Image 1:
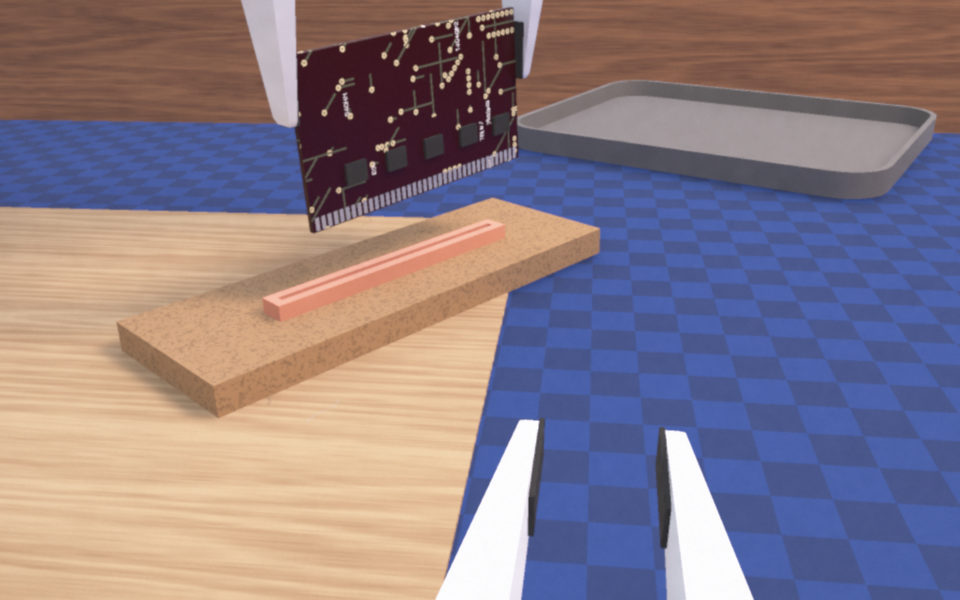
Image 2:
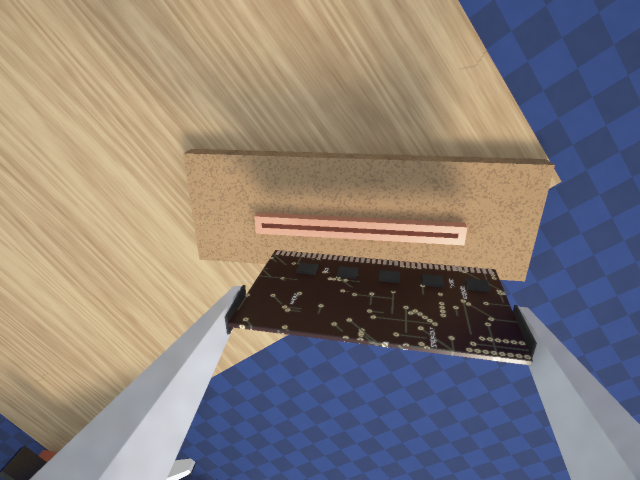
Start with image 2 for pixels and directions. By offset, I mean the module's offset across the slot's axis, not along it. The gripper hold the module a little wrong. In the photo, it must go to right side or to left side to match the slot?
Left side
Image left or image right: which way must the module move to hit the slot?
Image left
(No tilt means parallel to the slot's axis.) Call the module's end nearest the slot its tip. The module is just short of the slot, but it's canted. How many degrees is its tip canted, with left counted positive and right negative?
-3°
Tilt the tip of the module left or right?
Left
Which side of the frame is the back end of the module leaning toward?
Left
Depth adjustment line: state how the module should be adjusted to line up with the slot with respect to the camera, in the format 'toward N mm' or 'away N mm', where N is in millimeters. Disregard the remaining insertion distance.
toward 3.1 mm
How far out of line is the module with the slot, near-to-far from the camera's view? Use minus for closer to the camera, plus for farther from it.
+3.1 mm
